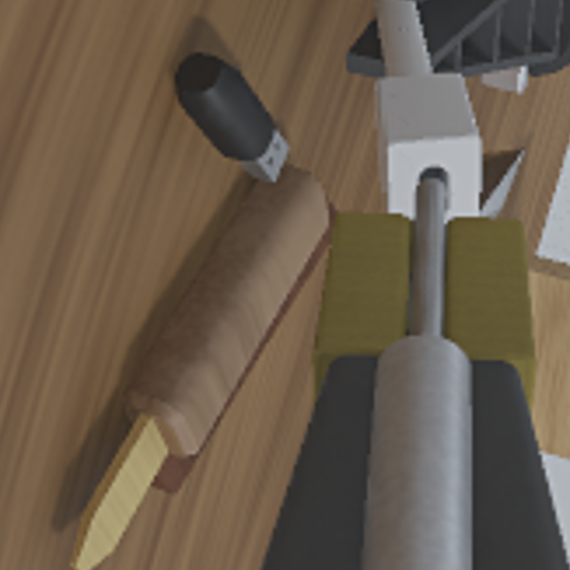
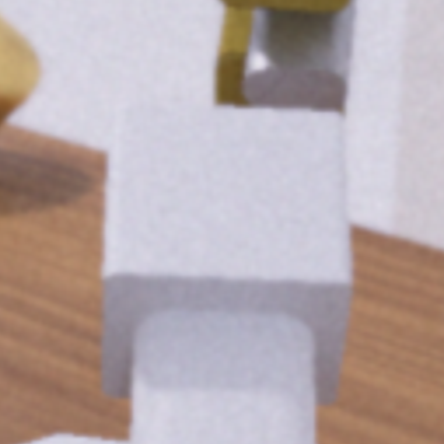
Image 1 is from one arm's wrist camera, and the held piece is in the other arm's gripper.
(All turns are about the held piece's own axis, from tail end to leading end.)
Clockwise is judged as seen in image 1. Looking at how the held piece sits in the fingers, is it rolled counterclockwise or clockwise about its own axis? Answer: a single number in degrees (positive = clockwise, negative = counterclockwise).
-3

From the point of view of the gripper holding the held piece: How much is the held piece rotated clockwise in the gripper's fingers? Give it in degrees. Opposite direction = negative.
+3

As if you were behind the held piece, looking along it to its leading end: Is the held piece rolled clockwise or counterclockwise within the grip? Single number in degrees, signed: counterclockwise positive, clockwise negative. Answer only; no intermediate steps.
-3

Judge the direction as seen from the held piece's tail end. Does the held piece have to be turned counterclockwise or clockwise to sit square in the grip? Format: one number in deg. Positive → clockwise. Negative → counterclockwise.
-3
